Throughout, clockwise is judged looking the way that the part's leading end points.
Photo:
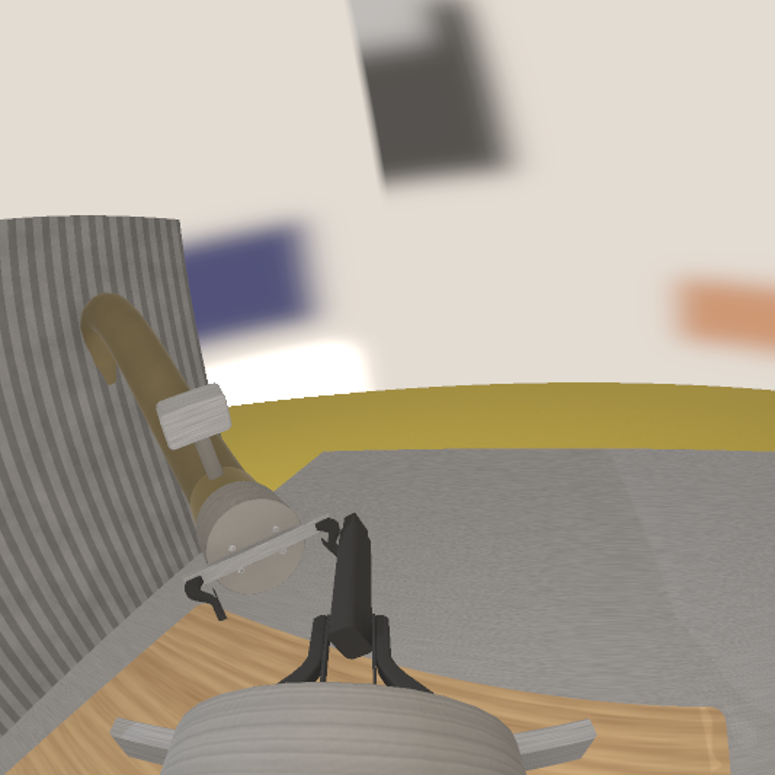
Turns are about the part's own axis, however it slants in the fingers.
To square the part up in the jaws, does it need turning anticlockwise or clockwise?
Clockwise
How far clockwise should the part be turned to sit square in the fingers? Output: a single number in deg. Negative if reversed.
+30
